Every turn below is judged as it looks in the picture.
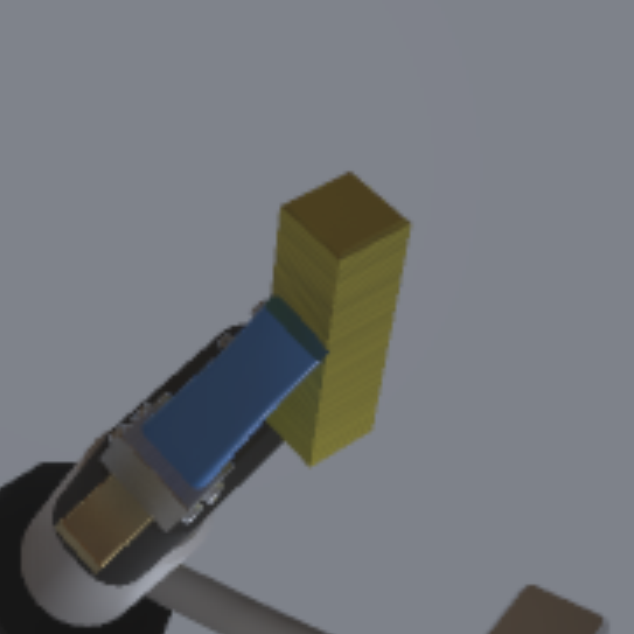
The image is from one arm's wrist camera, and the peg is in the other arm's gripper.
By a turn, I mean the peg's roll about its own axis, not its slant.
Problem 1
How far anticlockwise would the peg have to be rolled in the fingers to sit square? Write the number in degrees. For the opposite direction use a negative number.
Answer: 13.9
